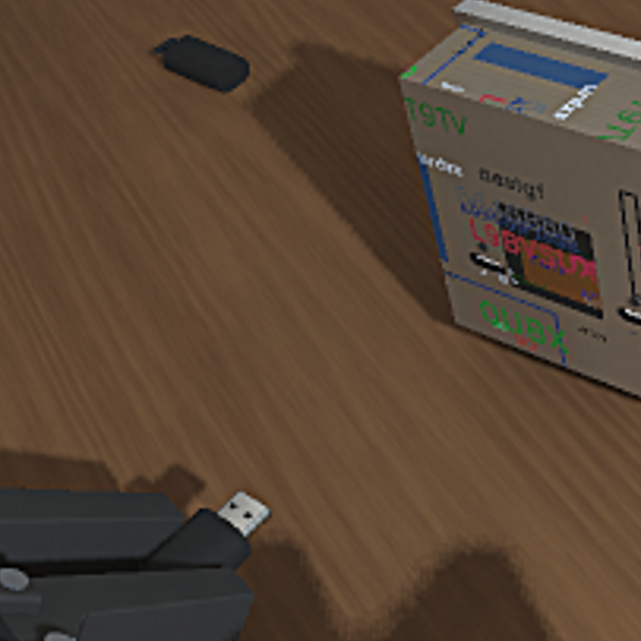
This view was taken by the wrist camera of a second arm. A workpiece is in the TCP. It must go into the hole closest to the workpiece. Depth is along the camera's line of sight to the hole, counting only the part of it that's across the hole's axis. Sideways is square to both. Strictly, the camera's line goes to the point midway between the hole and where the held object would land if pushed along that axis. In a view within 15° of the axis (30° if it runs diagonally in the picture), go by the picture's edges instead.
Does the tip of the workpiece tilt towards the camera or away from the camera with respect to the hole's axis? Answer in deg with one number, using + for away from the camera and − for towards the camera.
-3
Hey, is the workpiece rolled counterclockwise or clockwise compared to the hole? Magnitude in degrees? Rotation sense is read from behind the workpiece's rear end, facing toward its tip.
Unclear from this view: somewhere between 9° clockwise and 21° counterclockwise. A closer look or another angle would help.
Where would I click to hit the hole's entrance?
x=487, y=263
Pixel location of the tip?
x=255, y=502
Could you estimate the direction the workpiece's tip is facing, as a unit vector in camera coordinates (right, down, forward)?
[0.58, -0.58, 0.58]
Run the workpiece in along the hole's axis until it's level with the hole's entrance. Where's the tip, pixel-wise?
x=490, y=265
